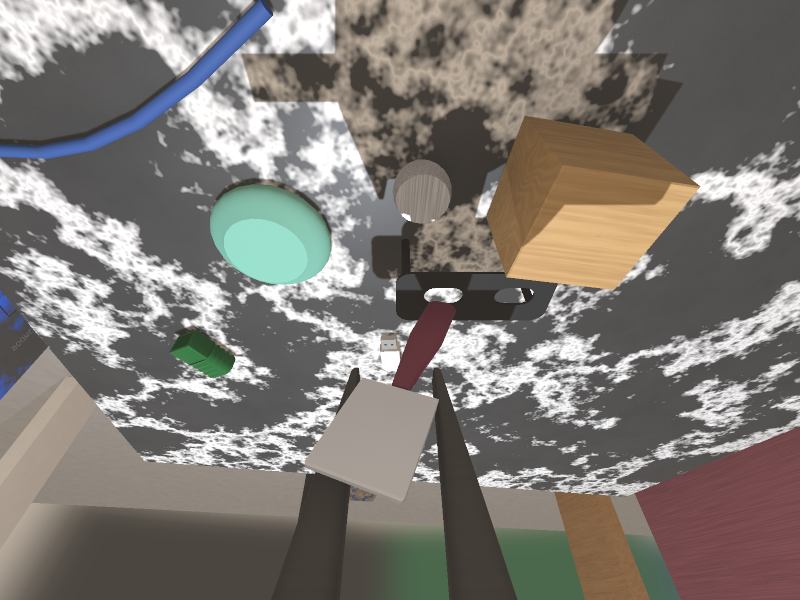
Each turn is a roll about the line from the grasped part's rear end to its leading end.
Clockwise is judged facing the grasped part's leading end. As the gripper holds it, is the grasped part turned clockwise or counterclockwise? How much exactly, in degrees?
Counterclockwise, 3.4°

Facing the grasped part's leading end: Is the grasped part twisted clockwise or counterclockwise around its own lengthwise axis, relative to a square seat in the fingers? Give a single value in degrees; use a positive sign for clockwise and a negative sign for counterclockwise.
-3.4

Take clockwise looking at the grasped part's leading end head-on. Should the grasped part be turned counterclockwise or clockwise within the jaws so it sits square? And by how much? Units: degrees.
Clockwise, 3.4°
